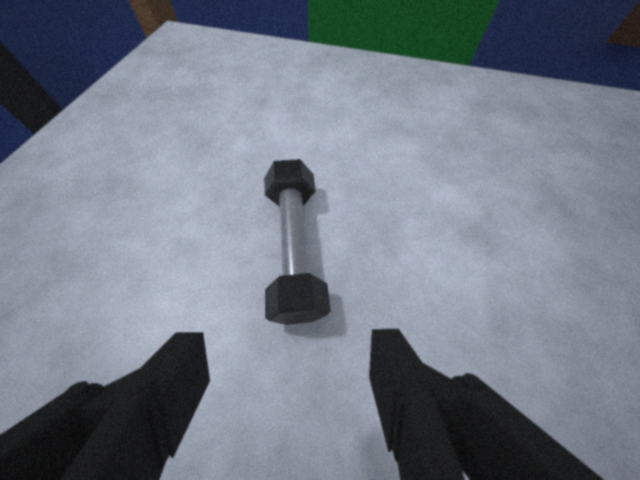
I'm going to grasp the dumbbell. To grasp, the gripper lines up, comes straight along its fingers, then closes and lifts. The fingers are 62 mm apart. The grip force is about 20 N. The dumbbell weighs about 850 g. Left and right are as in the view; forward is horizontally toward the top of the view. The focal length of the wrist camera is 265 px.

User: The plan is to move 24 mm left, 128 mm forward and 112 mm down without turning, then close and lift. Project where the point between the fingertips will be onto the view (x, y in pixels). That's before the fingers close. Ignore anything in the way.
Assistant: (282, 226)

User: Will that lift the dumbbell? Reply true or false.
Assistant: true

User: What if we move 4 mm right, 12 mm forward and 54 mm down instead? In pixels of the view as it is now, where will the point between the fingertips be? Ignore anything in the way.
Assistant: (304, 343)

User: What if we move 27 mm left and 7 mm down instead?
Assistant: (223, 357)

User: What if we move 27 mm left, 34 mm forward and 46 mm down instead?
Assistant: (252, 302)

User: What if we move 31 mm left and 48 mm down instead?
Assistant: (239, 364)

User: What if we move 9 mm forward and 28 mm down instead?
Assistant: (295, 341)

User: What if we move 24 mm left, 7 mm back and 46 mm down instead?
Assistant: (249, 379)

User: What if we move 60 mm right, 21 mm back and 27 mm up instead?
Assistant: (510, 432)

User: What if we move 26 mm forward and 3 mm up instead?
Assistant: (292, 286)
